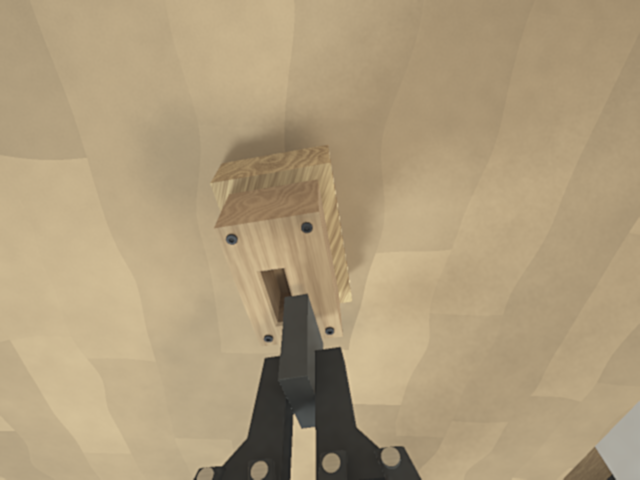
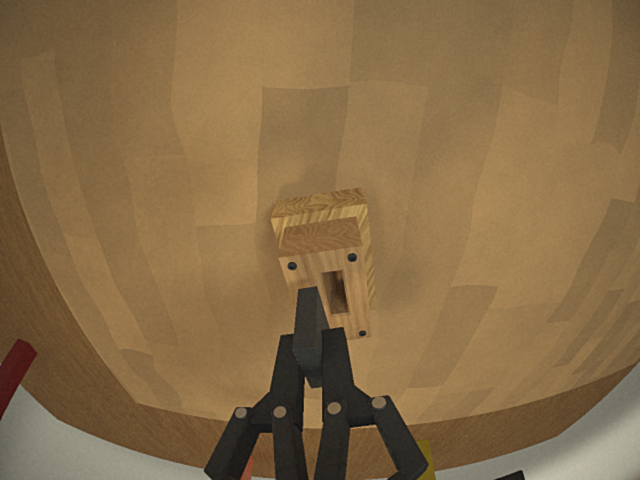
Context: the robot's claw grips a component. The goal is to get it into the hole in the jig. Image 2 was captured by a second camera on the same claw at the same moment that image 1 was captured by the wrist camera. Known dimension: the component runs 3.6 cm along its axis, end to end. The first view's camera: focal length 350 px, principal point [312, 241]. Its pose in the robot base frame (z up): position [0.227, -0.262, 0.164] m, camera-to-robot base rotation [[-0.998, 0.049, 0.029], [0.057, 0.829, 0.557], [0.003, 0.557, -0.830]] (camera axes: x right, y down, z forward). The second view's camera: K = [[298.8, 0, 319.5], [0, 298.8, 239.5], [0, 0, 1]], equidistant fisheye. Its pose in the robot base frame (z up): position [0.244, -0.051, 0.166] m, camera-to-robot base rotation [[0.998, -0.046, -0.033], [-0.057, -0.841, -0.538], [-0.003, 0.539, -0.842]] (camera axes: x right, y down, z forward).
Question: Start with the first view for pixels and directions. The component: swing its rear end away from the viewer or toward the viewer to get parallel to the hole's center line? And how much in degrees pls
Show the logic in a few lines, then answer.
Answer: If it were straight, the component would be seen about 47° from end-on
It's seen about 48° from end-on
Its rear end leans 48 - 47 = 1° away from the viewer, so its leading end points toward the viewer
Answer: toward, 1 degree
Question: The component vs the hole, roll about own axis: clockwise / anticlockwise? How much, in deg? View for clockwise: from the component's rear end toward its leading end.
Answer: anticlockwise, 2 degrees
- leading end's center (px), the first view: [305, 321]
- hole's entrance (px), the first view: [280, 298]
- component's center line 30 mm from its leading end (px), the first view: [304, 388]
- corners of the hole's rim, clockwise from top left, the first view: [259, 273], [283, 269], [298, 321], [277, 324]
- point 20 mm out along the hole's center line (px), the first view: [276, 334]
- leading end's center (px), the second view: [314, 309]
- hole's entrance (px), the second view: [336, 295]
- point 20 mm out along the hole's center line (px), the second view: [337, 324]
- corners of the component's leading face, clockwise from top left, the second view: [298, 288], [317, 285], [329, 328], [312, 330]
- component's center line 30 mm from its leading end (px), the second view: [313, 359]
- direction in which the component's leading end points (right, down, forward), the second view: [0.01, -0.52, 0.85]
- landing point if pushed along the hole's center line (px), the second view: [315, 293]
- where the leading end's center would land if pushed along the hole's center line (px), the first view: [305, 300]
